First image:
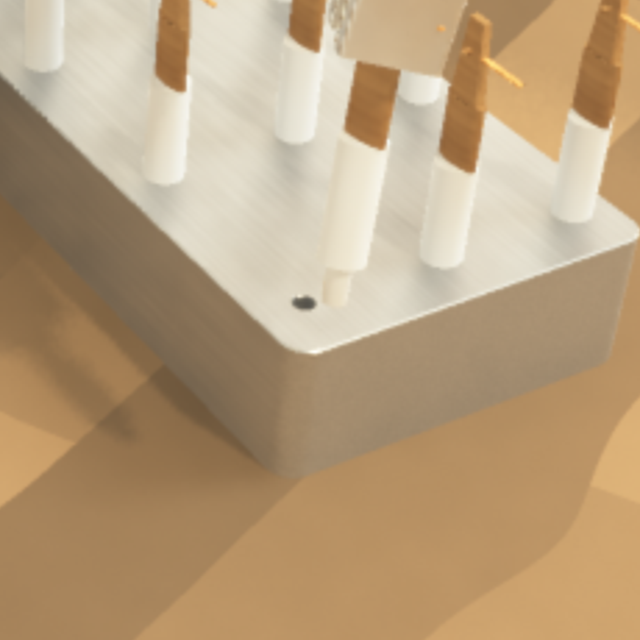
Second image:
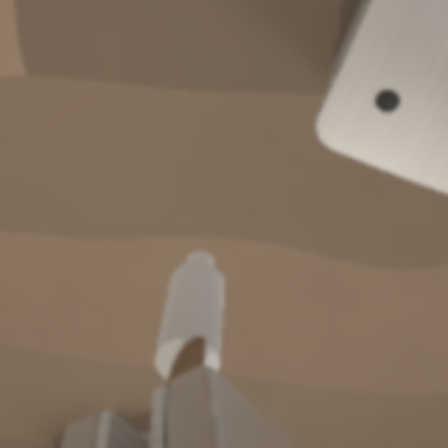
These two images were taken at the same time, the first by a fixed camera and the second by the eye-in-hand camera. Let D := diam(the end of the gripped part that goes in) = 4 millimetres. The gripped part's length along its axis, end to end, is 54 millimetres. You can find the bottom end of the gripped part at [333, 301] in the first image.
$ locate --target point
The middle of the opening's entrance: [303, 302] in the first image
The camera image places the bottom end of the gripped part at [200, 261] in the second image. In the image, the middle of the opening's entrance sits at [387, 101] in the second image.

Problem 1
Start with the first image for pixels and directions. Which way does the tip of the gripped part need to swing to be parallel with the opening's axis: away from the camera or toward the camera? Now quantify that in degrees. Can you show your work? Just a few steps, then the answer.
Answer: If it were straight, the gripped part would be seen about 53° from end-on
It's seen about 65° from end-on
Its tail end leans 65 - 53 = 12° away from the camera, so its tip points toward the camera
Answer: away, 12°

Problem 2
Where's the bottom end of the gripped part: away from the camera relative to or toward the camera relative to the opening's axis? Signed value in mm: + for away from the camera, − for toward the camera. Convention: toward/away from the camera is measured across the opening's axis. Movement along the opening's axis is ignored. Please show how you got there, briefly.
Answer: The first image: tip at [333, 301], opening at [303, 302]
The second image: tip at [200, 261], opening at [387, 101]
Let g be the gap along the axis, d the offset away from the first image's camera, and s the offset to the right in the first image
s ≈ 4.5 mm
In the first image it looks 0.6 mm out along the axis: 0.8 g + 0.6 d = 0.6
In the second image it looks -24.5 mm across the axis (right is positive): 0.86 d + 0.51 s = -24.5
Solving: g = 24.1 mm, d = -31.2 mm
Answer: -31.2

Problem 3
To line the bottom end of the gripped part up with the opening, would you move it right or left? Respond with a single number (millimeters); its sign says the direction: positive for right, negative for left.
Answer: -4.5

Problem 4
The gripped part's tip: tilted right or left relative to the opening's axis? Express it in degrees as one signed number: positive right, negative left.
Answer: -3

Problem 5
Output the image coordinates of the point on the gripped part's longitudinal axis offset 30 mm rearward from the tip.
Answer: [368, 117]

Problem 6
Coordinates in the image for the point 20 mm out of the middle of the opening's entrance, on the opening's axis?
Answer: [316, 205]

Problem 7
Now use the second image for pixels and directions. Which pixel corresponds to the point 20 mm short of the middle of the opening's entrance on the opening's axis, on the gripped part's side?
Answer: [382, 149]

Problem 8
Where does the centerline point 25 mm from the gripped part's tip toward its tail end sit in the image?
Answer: [188, 354]

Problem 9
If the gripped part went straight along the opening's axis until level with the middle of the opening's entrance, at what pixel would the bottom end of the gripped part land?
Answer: [235, 192]

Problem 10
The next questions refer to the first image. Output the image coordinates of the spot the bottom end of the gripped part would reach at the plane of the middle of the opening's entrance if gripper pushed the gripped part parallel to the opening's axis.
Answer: [316, 423]

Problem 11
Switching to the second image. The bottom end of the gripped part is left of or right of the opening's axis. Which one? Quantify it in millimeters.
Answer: left, 19.7 mm
